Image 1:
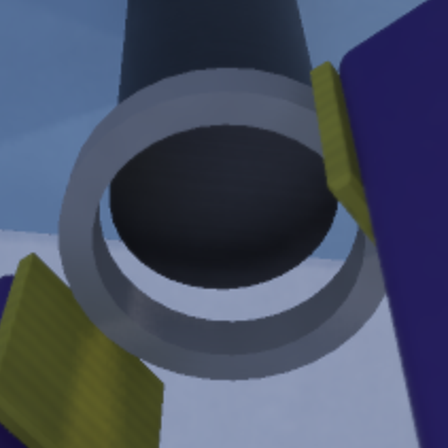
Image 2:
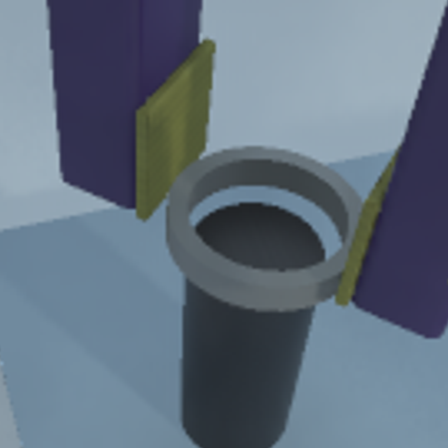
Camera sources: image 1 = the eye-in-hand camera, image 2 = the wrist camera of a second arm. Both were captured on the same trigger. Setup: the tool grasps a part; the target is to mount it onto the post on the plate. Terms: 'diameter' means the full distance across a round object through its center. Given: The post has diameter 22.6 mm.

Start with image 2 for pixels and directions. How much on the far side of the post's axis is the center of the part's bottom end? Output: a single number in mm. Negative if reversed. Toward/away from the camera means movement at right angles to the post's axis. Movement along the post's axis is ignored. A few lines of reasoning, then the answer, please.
Image 2: leading end at (263, 238), post at (255, 254)
Image 1: leading end at (229, 215), post at (224, 200)
Let g be the gap along the axis, d the offset away from image 2's camera, and s the offset to the right in image 2
s ≈ 0.9 mm
In image 2 it looks 2.6 mm out along the axis: 0.66 g + 0.75 d = 2.6
In image 1 it looks 1.5 mm out along the axis: 0.58 g - 0.49 d - 0.65 s = 1.5
Solving: g = 3.7 mm, d = 0.2 mm
So: 0.2
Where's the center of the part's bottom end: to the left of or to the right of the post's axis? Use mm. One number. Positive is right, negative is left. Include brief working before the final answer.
Leading end at (263, 238), post at (255, 254)
Gap along the axis ≈ 3.7 mm
Pushed straight on, it lands at (261, 254)
Its miss has a component of 5.6 px right
Scale that way ≈ 6.26 px/mm
Offset = 5.6 / 6.26 = 0.9 mm
So: 0.9
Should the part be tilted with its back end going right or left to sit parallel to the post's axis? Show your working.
Leading end at (263, 238)
10 mm back along its center line: (273, 187)
If it were straight, that would be at (270, 191)
The difference has a component of 2.5 px right
At about 6.83 px/mm, that's 2.5 / 6.83 = 0.4 mm
Its back end leans asin(0.4 / 10) = 2° that way, so its leading end points left
So: Left
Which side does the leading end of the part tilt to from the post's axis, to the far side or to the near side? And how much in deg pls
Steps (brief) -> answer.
Leading end at (263, 238)
10 mm back along its center line: (273, 187)
If it were straight, that would be at (270, 191)
The difference has a component of 4.6 px to the far side
At about 5.0 px/mm, that's 4.6 / 5.0 = 0.9 mm
Its back end leans asin(0.9 / 10) = 5° that way, so its leading end points to the near side
So: Near side, 5°
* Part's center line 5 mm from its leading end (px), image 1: (228, 244)
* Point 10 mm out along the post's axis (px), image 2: (261, 210)
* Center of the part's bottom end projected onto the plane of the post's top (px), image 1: (227, 193)
